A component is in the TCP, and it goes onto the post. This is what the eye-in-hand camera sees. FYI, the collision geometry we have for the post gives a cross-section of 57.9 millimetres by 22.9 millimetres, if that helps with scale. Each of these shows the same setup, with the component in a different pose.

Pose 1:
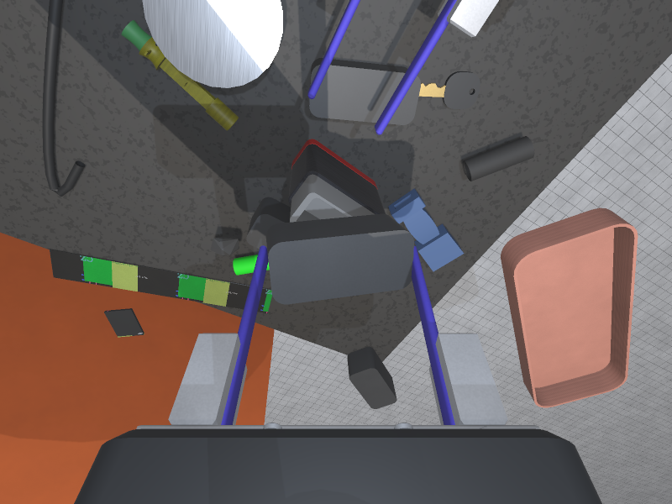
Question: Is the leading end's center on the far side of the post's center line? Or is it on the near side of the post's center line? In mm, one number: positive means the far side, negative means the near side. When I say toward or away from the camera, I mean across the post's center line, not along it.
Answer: -5
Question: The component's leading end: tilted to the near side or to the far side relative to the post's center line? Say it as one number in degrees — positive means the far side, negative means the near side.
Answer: 12
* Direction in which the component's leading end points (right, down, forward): [-0.21, -0.35, 0.91]
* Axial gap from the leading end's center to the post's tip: 20 mm

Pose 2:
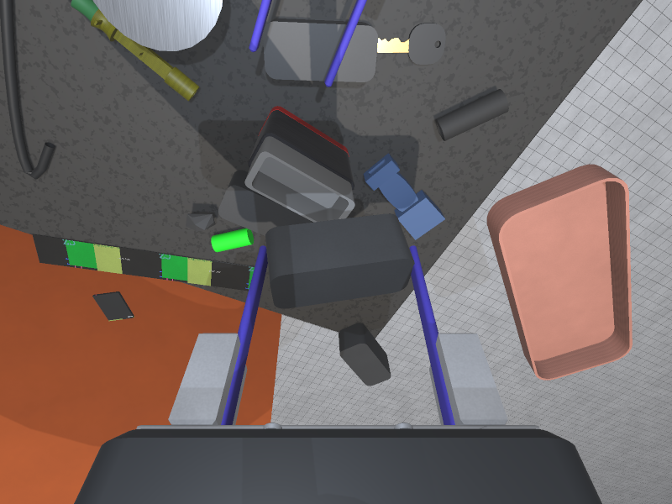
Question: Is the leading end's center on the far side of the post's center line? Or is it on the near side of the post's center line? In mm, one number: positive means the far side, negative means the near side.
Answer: 10
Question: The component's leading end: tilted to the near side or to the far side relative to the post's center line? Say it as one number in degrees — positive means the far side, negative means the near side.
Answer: -19
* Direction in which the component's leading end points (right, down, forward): [-0.19, -0.79, 0.58]
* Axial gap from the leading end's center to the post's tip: 29 mm

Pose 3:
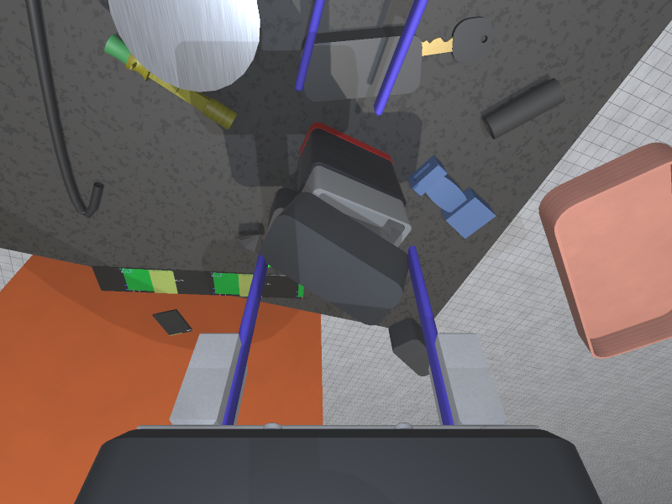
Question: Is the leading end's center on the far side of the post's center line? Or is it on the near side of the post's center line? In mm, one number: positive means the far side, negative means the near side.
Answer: 0
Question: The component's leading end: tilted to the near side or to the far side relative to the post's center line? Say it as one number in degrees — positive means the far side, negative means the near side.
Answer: 11
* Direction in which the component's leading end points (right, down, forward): [0.27, -0.49, 0.83]
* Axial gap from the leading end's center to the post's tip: 15 mm
